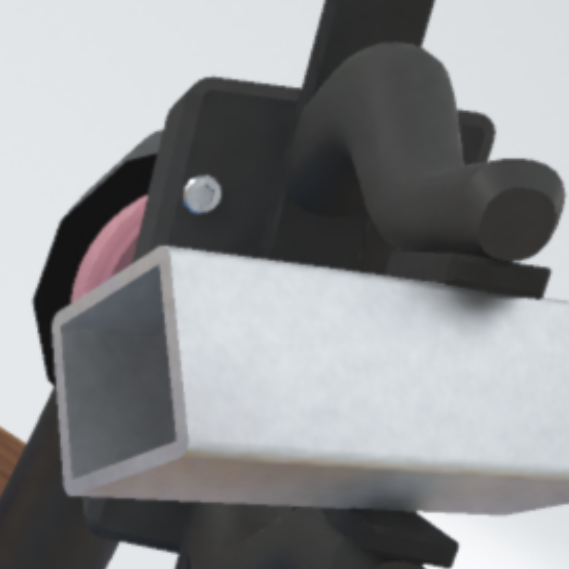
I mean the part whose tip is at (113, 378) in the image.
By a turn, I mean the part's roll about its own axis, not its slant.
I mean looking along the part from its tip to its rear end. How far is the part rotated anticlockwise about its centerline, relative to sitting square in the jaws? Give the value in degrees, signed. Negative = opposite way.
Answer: 28.5
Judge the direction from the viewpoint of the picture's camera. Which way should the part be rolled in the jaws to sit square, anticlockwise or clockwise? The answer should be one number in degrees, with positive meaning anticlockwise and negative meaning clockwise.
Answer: -28.5
